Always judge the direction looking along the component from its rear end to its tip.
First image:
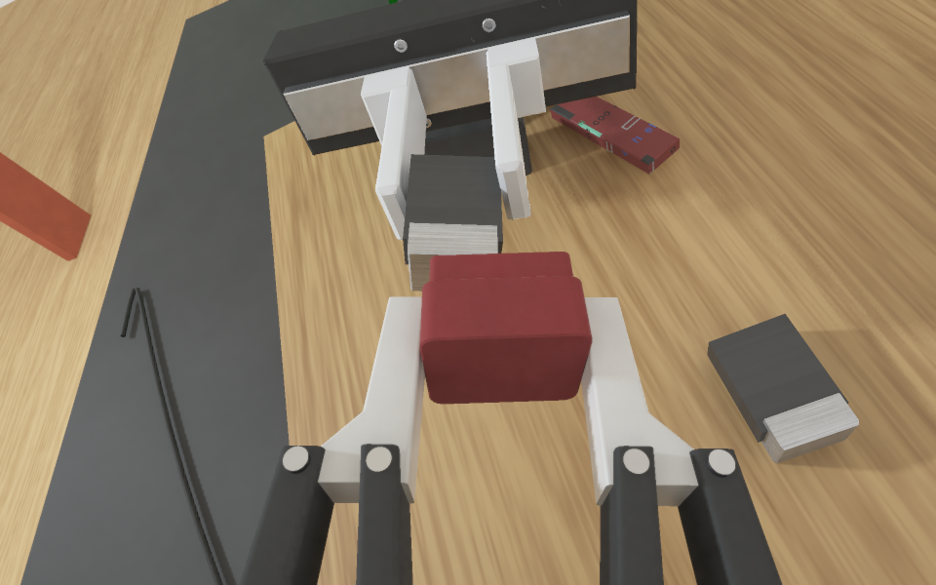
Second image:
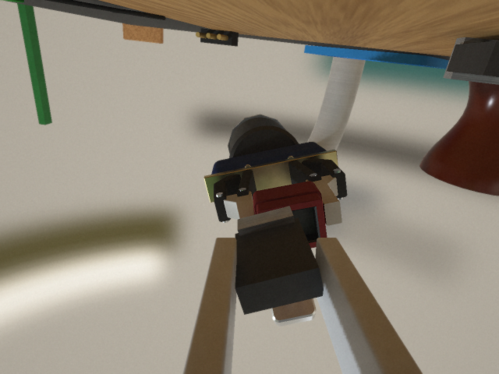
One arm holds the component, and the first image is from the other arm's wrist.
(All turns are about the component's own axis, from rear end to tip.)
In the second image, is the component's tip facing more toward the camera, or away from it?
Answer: away
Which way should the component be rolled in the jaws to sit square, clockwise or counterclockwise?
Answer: clockwise
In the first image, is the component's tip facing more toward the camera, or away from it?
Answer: toward
